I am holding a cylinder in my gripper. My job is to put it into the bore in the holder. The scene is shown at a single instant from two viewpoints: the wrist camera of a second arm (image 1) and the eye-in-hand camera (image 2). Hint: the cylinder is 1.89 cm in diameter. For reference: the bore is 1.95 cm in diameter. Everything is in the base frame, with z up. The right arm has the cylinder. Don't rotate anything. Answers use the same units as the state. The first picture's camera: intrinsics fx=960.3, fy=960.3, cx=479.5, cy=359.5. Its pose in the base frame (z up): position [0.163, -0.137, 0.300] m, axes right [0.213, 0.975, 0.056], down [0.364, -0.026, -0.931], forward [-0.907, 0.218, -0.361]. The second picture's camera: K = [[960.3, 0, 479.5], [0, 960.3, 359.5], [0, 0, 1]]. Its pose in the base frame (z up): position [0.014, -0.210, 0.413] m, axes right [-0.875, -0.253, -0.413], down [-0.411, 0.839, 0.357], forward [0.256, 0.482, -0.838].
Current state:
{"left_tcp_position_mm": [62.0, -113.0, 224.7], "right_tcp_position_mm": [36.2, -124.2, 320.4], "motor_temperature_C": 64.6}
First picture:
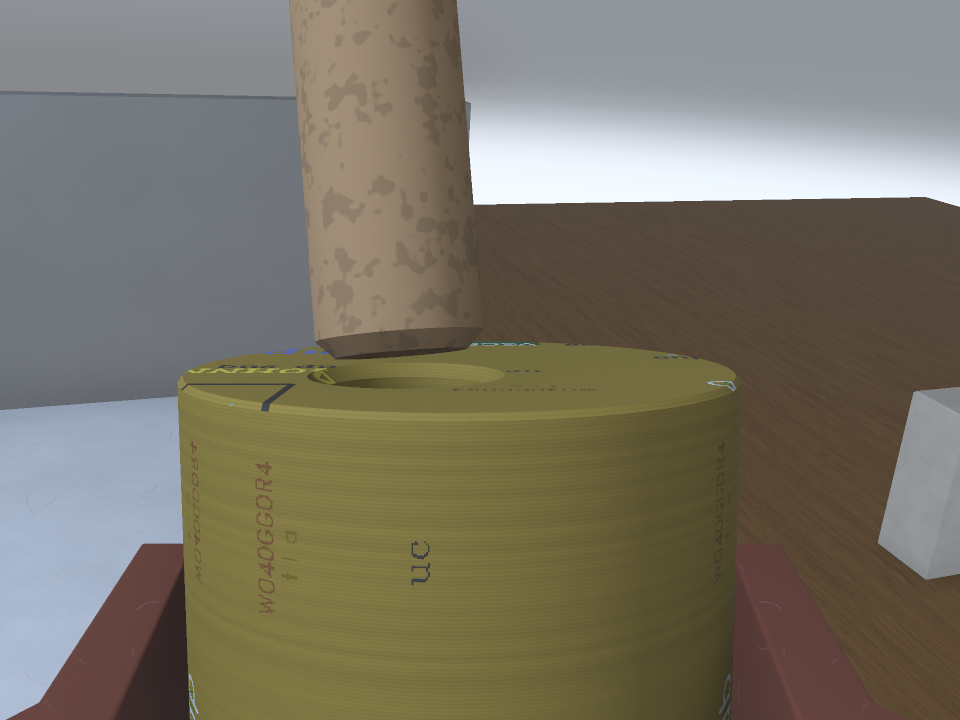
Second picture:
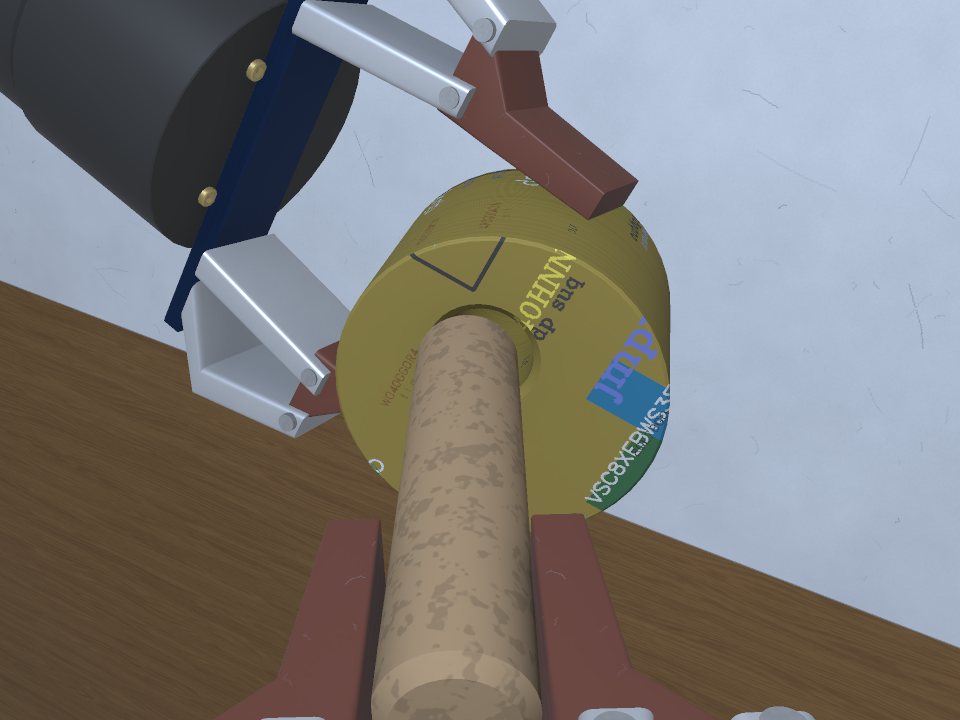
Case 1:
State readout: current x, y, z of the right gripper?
[36.2, -124.2, 320.4]
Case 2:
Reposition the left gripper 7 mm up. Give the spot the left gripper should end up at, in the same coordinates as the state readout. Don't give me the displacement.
[62.0, -113.0, 231.7]
